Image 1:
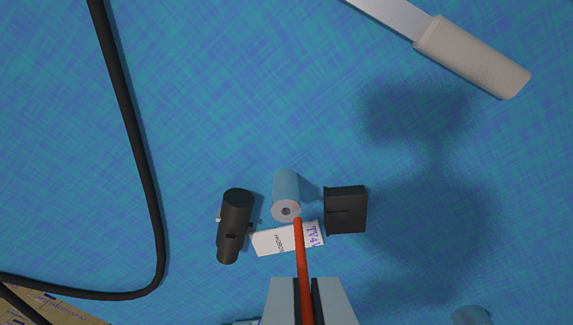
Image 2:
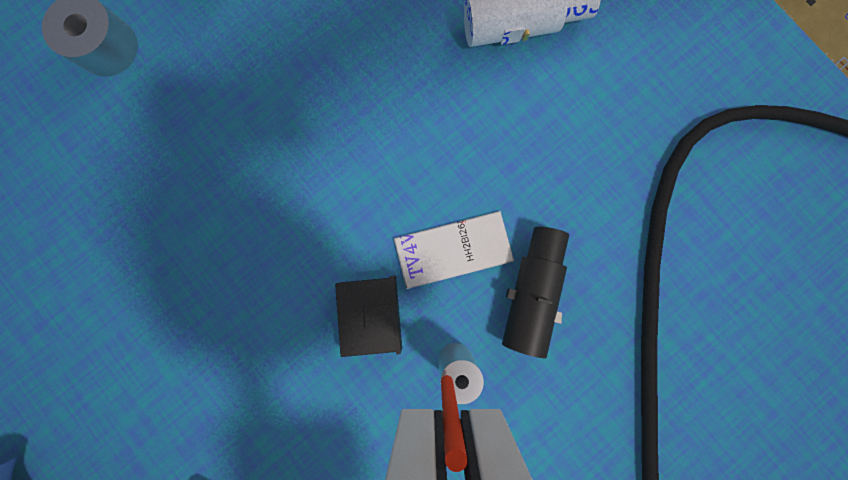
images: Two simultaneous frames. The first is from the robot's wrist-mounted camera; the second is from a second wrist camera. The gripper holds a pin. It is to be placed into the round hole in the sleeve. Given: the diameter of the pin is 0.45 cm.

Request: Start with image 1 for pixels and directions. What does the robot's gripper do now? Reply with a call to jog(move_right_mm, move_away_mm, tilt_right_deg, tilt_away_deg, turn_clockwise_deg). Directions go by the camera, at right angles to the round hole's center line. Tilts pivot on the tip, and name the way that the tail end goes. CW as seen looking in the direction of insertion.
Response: jog(-5.9, -1.9, -1, -2, 0)
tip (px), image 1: (297, 220)
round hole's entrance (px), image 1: (286, 211)
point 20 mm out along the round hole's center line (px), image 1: (286, 239)
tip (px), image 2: (446, 381)
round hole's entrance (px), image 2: (462, 382)
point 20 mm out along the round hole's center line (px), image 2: (468, 401)
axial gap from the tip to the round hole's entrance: 4.9 mm
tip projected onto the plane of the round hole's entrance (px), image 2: (446, 377)
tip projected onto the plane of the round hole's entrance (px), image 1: (297, 213)
